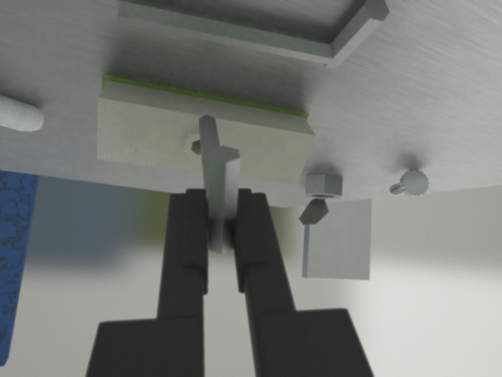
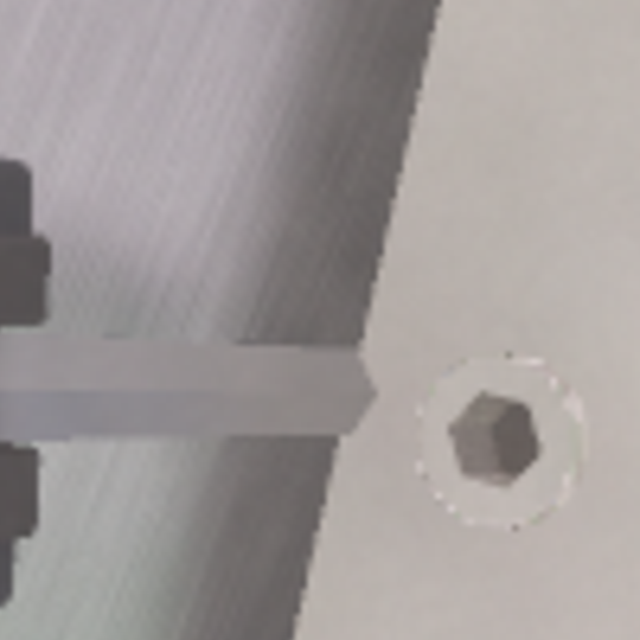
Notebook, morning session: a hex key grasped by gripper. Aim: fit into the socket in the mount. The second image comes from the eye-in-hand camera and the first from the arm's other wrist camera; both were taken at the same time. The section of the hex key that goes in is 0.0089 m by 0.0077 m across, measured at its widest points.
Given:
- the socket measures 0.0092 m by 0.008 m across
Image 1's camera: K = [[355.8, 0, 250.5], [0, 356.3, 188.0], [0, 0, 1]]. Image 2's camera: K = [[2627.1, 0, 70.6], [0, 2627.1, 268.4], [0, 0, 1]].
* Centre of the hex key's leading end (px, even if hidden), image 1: (206, 122)
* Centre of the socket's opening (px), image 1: (199, 147)
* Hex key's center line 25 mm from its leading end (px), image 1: (210, 147)
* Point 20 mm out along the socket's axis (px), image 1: (201, 168)
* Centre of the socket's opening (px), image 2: (494, 440)
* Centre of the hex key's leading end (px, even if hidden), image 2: (335, 390)
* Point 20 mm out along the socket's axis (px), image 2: (408, 442)
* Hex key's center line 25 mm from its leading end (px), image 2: (212, 388)
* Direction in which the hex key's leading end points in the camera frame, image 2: [0.50, 0.05, 0.87]
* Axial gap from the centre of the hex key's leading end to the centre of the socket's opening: 2.5 mm
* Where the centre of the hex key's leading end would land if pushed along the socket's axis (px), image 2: (346, 390)
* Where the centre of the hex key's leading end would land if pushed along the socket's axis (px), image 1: (206, 120)
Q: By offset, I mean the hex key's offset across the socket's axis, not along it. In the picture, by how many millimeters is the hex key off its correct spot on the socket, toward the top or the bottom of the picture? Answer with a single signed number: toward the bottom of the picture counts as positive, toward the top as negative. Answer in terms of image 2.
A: -4.6 mm
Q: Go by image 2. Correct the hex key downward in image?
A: Yes
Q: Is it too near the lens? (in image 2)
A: No
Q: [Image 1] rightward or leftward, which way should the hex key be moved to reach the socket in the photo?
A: leftward
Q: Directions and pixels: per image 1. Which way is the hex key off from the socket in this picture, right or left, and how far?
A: Right, 4.8 mm
